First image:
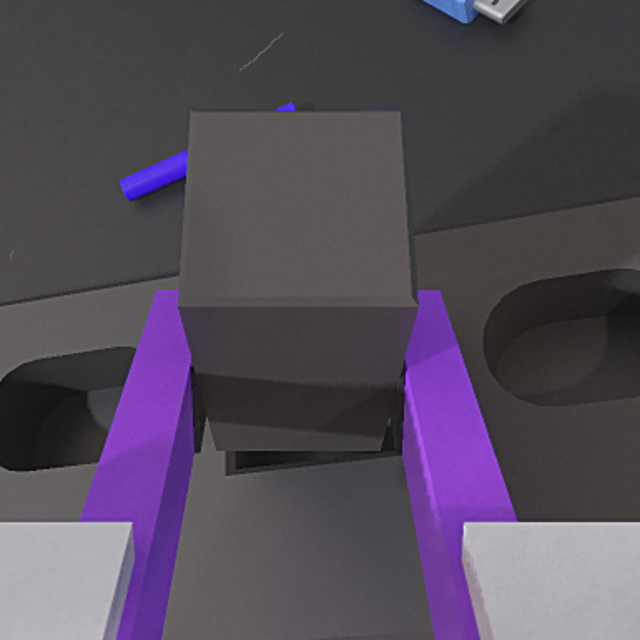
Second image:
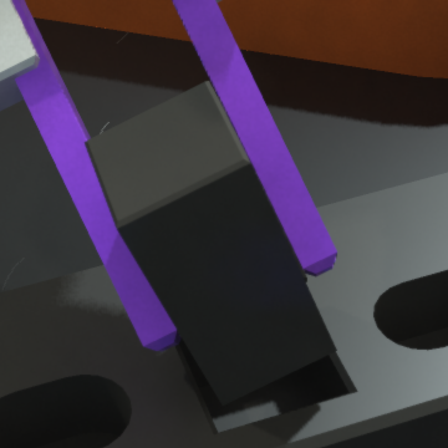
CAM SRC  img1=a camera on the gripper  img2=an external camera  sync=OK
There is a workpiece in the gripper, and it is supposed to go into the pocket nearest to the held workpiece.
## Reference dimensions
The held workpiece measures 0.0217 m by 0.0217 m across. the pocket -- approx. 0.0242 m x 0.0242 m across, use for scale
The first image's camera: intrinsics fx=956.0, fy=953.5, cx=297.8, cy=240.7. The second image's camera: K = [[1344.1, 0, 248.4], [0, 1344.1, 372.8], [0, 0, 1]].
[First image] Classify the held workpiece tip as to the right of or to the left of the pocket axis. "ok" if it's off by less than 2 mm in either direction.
ok
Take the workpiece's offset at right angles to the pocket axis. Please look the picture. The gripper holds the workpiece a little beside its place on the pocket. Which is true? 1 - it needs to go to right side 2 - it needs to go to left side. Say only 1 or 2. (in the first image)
1
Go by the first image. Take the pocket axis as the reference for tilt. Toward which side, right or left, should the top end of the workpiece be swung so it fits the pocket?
left
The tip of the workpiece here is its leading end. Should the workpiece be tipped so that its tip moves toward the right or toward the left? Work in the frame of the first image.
Its tip should move toward the right.
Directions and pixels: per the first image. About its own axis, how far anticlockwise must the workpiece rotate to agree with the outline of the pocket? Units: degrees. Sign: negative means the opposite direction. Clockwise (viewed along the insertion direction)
2
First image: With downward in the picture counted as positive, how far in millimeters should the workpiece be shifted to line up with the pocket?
-1 mm
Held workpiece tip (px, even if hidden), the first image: (298, 374)
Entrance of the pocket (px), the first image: (312, 374)
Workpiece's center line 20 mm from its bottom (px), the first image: (298, 316)
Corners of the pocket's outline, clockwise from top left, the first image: (232, 310), (388, 285), (403, 447), (232, 467)
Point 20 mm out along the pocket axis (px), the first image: (267, 319)
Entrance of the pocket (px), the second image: (260, 360)
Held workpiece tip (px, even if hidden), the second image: (261, 337)
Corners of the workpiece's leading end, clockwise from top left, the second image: (194, 324), (295, 275), (333, 351), (226, 403)
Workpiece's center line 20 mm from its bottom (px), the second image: (223, 265)
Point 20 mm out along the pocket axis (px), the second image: (255, 278)
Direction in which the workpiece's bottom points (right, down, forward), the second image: [0.32, 0.58, 0.75]
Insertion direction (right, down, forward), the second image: [0.05, 0.68, 0.73]
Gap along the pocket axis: 4 mm
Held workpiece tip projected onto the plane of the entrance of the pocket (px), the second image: (262, 354)
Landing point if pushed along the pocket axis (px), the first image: (306, 384)
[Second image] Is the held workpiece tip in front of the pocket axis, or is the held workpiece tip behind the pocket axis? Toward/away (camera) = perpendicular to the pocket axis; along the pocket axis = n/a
Behind
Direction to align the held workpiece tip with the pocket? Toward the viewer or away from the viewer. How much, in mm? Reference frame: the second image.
2 mm toward
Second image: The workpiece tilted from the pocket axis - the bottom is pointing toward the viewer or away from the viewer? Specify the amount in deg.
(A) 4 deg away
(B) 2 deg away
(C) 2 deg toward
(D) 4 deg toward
A
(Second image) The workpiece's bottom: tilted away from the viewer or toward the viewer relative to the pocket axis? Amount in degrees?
4 deg away
